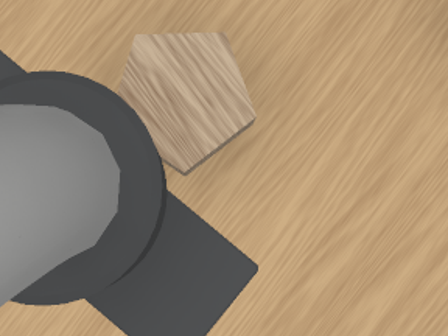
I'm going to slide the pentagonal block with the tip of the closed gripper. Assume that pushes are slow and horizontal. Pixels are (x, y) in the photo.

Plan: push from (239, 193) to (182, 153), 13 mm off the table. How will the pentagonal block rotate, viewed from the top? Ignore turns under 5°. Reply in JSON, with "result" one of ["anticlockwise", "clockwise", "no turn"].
{"result": "clockwise"}
